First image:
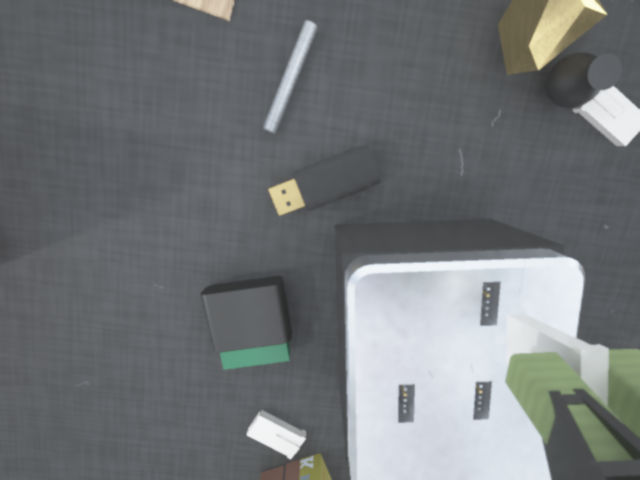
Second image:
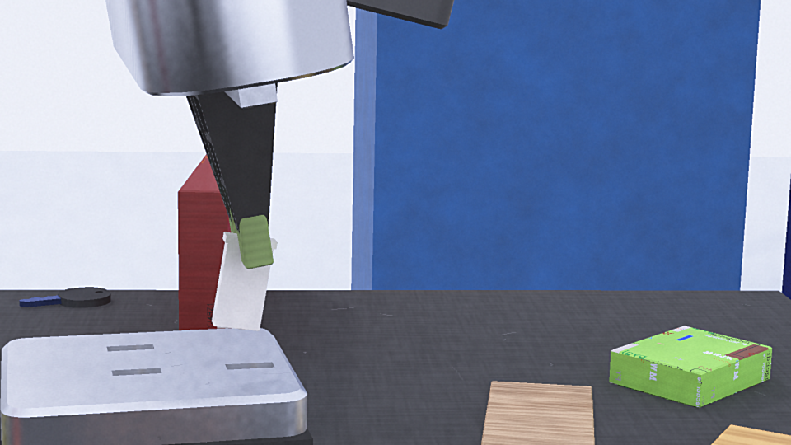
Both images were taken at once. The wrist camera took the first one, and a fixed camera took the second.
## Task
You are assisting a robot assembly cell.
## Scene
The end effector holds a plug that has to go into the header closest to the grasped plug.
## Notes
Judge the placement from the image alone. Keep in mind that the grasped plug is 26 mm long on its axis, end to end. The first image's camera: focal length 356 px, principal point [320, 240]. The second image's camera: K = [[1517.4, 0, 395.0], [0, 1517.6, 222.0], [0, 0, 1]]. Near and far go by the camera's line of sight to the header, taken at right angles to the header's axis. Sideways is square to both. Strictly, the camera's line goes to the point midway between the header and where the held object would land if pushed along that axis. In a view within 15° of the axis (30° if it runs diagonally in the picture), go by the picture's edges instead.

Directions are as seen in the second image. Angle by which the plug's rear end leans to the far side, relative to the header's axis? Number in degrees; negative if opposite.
+1
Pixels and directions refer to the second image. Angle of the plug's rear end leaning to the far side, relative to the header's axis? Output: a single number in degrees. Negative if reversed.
+1
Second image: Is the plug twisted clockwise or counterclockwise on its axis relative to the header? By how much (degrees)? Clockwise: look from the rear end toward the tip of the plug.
0°
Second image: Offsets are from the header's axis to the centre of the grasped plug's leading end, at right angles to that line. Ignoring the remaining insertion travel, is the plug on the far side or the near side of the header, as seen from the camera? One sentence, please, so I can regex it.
It is on the near side.
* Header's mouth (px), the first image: [490, 304]
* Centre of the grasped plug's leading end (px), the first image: [514, 338]
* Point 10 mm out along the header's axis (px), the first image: [508, 319]
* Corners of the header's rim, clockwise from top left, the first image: [483, 282], [500, 281], [497, 325], [479, 326]
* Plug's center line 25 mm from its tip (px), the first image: [589, 385]
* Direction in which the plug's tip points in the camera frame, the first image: [-0.01, -0.07, 1.00]
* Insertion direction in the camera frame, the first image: [-0.01, -0.23, 0.97]
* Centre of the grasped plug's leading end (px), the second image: [235, 326]
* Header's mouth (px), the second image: [249, 365]
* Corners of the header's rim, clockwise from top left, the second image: [225, 364], [272, 361], [274, 367], [227, 369]
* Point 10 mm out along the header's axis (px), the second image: [249, 331]
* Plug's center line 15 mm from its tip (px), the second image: [244, 275]
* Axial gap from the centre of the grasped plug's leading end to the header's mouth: 12.0 mm
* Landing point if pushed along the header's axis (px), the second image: [235, 367]
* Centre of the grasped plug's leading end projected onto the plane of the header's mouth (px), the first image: [492, 317]
